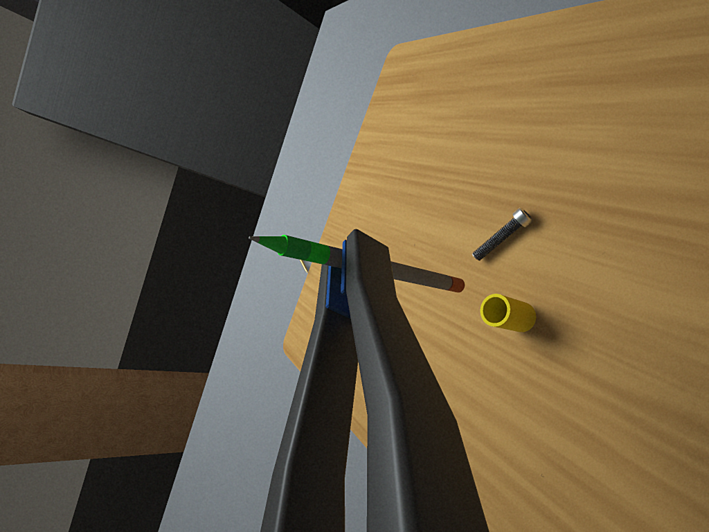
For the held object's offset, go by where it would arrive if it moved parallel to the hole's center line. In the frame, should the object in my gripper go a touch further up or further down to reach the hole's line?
down

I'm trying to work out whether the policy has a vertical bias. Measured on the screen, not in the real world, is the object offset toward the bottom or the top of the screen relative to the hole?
Top

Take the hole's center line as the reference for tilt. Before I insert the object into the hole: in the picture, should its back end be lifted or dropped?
Lifted

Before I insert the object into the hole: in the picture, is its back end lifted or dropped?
Dropped

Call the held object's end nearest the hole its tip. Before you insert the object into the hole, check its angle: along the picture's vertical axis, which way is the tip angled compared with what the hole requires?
Up

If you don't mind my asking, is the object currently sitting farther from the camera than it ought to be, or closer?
closer

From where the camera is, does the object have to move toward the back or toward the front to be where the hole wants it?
back

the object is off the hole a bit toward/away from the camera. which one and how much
toward, 4 mm
